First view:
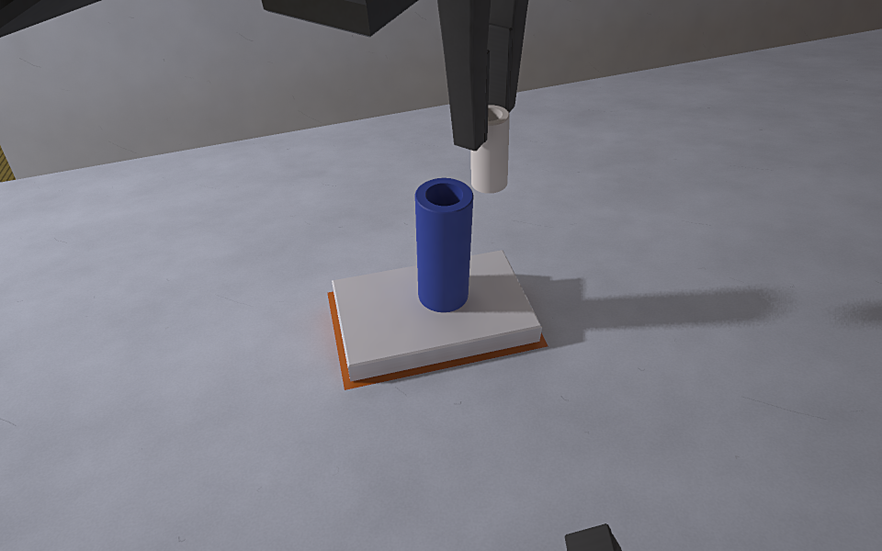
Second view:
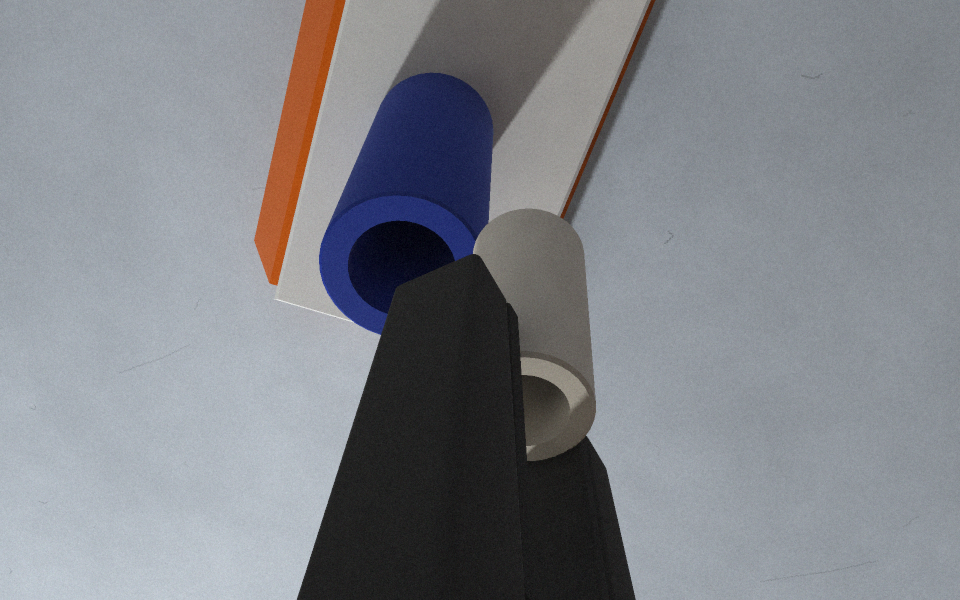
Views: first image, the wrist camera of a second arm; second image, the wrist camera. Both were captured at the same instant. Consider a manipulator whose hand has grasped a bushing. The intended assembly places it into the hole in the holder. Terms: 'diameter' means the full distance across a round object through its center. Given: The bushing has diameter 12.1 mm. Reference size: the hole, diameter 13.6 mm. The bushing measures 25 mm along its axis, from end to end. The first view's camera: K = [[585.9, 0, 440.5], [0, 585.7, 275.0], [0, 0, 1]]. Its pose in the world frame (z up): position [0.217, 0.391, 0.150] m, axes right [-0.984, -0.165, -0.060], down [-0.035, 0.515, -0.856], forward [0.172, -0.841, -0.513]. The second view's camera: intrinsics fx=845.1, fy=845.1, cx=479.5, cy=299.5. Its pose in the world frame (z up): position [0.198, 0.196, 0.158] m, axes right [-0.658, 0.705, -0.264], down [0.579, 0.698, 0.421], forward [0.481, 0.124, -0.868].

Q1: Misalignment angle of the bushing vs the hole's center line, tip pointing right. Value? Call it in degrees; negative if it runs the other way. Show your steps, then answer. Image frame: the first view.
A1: Tip at x=489, y=182
20 mm back along its center line: x=489, y=129
If it were straight, that would be at x=493, y=129
The difference has a component of 3.8 px left
At about 3.23 px/mm, that's 3.8 / 3.23 = 1.2 mm
Its rear end leans asin(1.2 / 20) = 3° that way, so its tip points right
So: 3

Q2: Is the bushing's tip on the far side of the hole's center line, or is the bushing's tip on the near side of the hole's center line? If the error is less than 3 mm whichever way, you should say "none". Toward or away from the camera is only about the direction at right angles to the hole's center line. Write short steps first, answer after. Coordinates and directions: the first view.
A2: The first view: tip at x=489, y=182, hole at x=444, y=194
The second view: tip at x=528, y=258, hole at x=402, y=270
Let g be the gap along the axis, d the offset away from the first view's camera, and s the offset to the right in the first view
s ≈ 15.4 mm
In the first view it looks 4.0 mm out along the axis: 0.8 g + 0.6 d - 0.03 s = 4.0
In the second view it looks 13.0 mm across the axis (right is positive): -0.93 d + 0.38 s = 13.0
Solving: g = 11.3 mm, d = -7.7 mm
So: near side

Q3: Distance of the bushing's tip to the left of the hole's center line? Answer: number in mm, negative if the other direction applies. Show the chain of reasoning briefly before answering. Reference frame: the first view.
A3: Tip at x=489, y=182, hole at x=444, y=194
Gap along the axis ≈ 11.3 mm
Pushed straight in, it lands at x=487, y=209
Its miss has a component of 43.8 px right
Scale that way ≈ 2.84 px/mm
Offset = 43.8 / 2.84 = 15.4 mm
So: -15.4
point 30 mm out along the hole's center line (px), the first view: x=444, y=119
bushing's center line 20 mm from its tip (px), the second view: x=524, y=372
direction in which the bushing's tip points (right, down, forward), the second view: [0.06, -0.55, 0.83]
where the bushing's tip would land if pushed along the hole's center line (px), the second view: x=526, y=214

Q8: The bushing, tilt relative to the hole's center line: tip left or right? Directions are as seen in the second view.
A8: right

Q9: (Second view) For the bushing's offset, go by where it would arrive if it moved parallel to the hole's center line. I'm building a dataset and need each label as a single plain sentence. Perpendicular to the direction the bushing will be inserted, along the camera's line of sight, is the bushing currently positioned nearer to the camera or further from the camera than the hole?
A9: It is positioned nearer to the camera.

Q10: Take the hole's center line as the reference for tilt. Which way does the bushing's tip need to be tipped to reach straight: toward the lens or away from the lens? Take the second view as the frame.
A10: Away from the lens, by 3°.

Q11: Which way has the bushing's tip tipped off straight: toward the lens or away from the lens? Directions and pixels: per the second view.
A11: Toward the lens, by 3°.

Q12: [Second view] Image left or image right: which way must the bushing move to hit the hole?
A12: Image left

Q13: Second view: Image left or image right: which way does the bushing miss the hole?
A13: Image right
